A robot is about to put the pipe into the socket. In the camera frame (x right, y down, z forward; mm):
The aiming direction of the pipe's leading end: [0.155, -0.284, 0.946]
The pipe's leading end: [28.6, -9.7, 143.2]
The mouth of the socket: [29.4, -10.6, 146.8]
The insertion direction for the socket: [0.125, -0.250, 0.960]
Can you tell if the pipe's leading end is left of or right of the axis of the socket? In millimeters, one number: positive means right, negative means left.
0

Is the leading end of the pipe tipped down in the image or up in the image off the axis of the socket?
Up

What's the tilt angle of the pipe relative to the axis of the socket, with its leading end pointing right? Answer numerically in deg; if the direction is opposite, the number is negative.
2
